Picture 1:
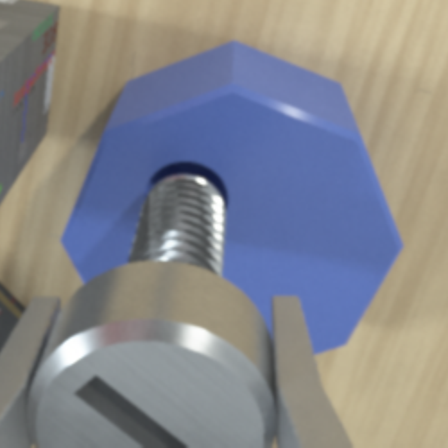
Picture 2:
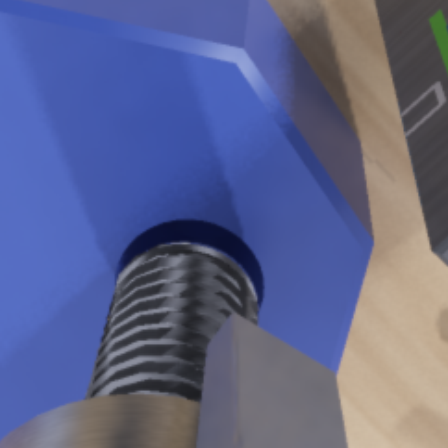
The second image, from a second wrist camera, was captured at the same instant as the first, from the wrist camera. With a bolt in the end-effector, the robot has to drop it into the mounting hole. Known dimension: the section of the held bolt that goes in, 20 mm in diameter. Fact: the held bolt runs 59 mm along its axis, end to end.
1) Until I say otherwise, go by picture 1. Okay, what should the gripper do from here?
It's lined up and straight, so slide it straight in.

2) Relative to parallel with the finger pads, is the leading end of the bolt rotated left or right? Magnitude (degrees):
left, 0.1°
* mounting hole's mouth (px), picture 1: x=186, y=198
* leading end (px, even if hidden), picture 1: x=184, y=209
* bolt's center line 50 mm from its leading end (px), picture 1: x=157, y=383
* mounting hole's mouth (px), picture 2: x=189, y=286
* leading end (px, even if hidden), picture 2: x=186, y=303
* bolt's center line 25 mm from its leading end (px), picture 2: x=166, y=429
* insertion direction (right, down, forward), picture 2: [0.02, -0.28, 0.96]
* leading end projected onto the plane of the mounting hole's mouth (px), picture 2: x=189, y=285
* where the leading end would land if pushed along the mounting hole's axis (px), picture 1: x=186, y=199

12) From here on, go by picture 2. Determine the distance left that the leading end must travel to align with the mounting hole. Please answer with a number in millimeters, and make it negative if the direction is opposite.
-0.1

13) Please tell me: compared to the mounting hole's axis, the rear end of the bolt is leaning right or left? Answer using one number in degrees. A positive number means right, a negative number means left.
-0.1
